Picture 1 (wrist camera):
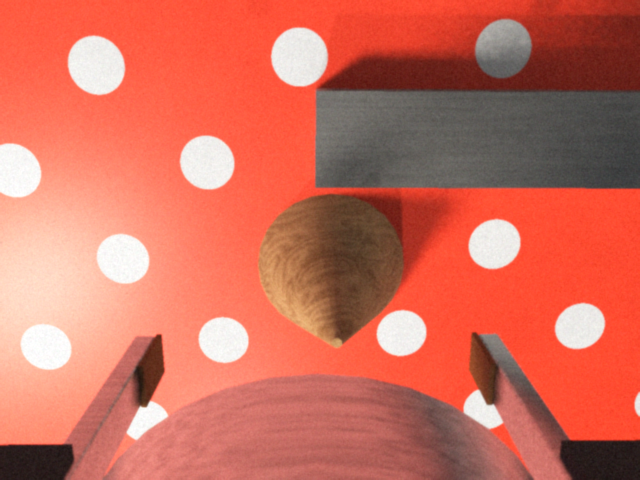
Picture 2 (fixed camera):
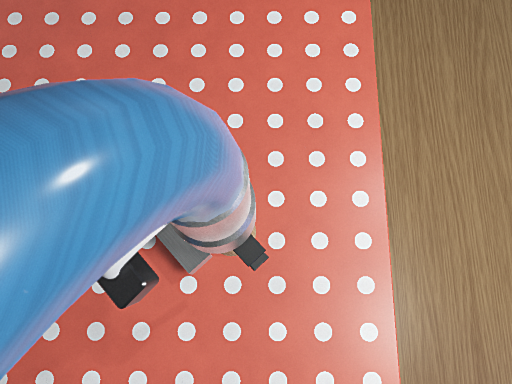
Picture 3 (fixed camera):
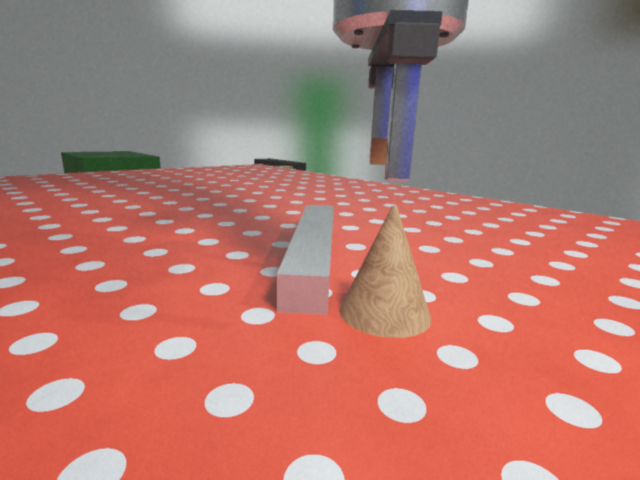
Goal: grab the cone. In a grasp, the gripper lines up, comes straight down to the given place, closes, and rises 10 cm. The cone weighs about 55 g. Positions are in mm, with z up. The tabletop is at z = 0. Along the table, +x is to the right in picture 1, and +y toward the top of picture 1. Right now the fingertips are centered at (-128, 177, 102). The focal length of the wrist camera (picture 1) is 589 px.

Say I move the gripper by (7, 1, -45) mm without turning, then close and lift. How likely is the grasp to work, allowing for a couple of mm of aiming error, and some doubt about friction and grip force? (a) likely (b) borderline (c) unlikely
b
